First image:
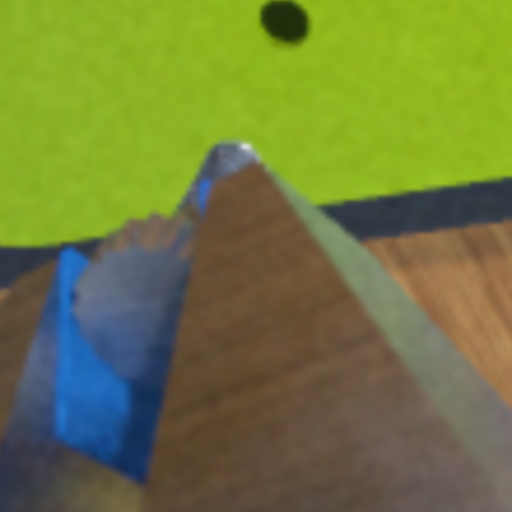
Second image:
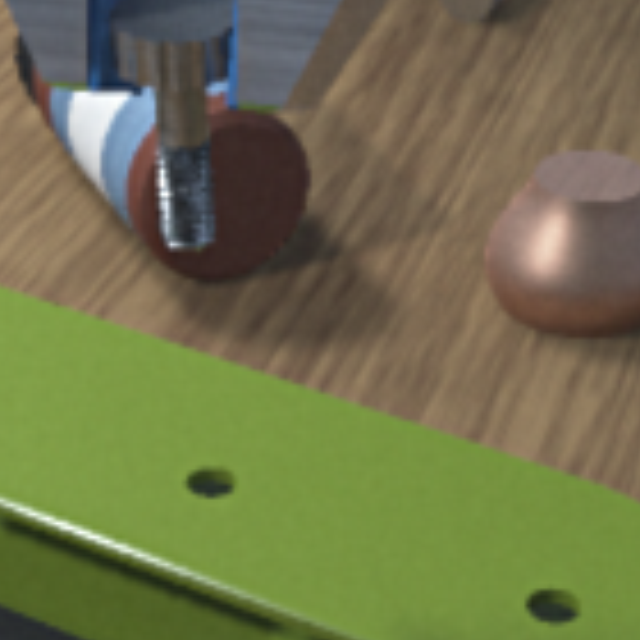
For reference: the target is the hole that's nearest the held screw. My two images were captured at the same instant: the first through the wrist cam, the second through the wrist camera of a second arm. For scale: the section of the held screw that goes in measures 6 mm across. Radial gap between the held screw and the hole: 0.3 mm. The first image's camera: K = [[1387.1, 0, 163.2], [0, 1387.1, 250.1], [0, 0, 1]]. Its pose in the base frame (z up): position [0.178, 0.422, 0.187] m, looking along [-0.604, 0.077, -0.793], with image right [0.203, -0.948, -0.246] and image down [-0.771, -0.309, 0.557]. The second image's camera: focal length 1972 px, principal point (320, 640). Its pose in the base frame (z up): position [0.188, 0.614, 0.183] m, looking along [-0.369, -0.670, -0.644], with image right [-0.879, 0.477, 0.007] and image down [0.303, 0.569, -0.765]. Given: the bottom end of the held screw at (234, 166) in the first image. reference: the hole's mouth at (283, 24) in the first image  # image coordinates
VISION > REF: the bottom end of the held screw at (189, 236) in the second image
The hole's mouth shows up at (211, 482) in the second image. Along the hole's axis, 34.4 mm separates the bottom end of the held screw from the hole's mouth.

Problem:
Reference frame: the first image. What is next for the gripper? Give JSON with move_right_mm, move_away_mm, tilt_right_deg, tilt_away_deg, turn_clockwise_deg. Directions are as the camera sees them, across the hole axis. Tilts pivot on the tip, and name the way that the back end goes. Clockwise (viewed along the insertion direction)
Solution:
{"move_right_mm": -0.9, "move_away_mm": 1.3, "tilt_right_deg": 3, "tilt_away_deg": 2, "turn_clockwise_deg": 0}
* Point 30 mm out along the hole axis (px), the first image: (230, 150)
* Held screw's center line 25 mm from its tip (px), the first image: (163, 304)
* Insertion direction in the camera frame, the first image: [0.25, -0.56, 0.79]
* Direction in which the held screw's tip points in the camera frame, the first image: [0.28, -0.51, 0.81]
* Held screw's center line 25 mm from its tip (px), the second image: (177, 32)
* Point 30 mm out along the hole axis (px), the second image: (204, 272)
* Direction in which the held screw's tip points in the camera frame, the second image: [0.01, 0.73, 0.69]
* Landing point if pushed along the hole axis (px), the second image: (199, 480)
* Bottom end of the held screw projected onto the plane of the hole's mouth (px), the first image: (294, 18)
